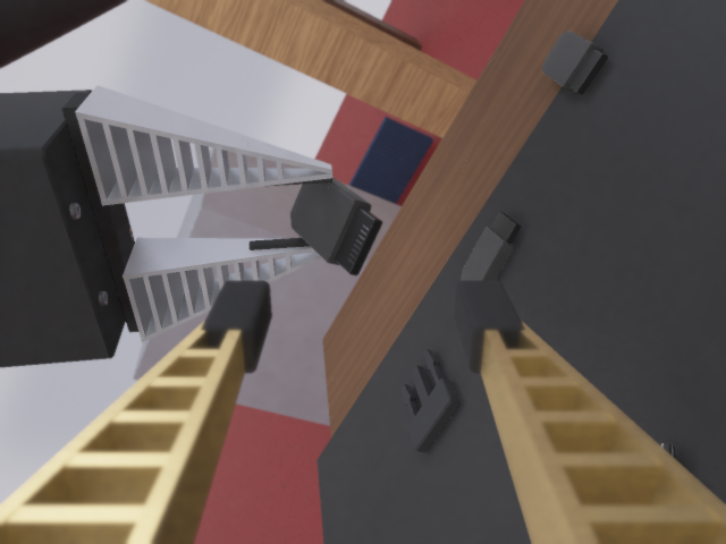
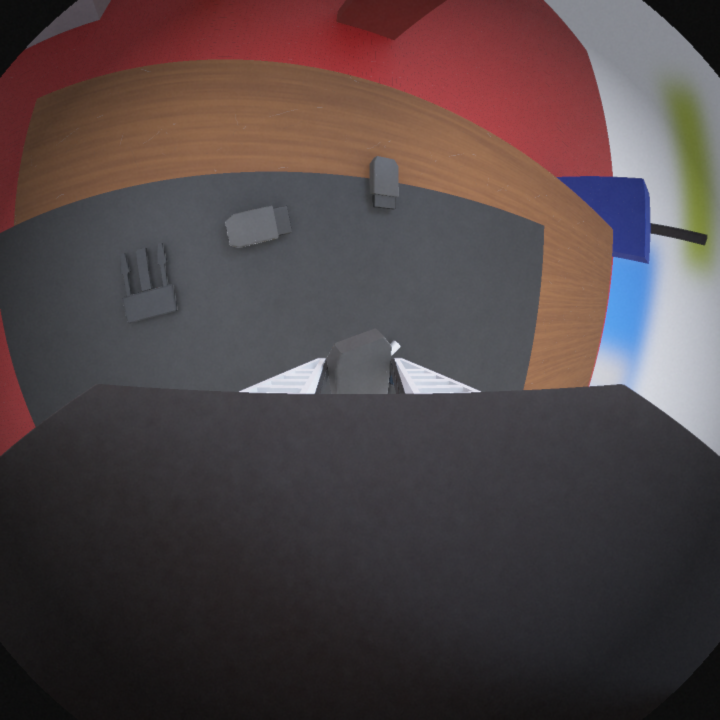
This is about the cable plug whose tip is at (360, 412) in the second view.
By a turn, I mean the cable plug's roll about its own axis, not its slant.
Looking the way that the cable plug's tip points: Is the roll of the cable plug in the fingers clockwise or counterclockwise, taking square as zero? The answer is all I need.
Counterclockwise
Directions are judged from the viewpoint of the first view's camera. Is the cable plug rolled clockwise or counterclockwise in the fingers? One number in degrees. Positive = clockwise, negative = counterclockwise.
29
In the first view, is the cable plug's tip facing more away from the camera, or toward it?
Toward
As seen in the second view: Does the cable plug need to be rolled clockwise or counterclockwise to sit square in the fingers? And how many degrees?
29 deg clockwise
